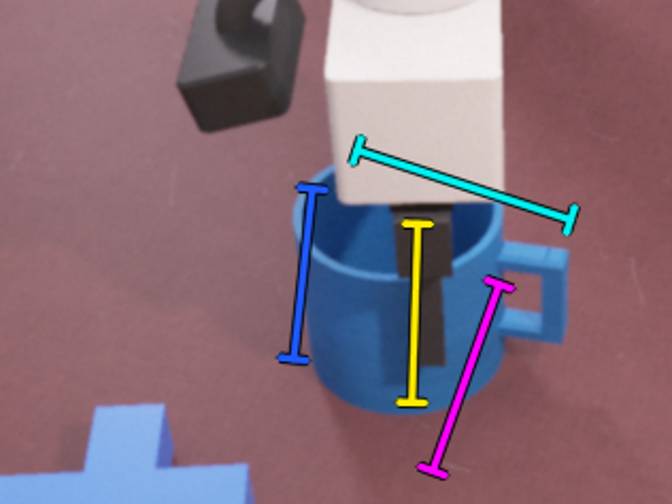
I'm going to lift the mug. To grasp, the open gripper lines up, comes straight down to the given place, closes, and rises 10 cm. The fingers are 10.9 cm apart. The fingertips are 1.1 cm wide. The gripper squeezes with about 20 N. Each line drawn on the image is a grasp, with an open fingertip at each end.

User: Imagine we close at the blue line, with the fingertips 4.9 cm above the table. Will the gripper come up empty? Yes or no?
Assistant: Yes
